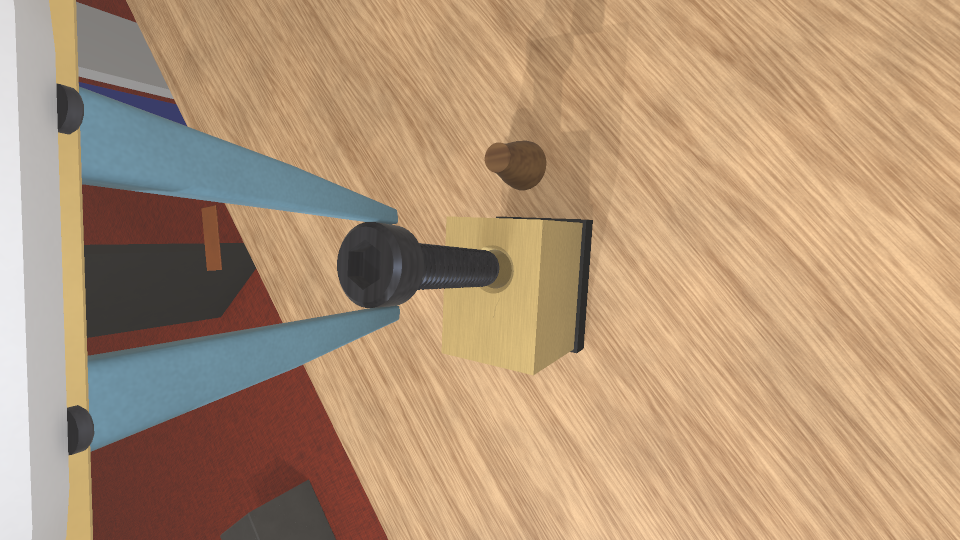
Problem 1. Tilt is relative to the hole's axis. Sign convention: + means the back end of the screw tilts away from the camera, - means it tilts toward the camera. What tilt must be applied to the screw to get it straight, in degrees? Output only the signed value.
+3.3

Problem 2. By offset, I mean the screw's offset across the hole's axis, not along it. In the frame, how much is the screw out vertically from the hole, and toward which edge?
1.0 mm, toward the top edge

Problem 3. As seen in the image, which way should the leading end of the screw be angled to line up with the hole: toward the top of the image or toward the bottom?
top

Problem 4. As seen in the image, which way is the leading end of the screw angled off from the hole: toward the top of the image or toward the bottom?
bottom
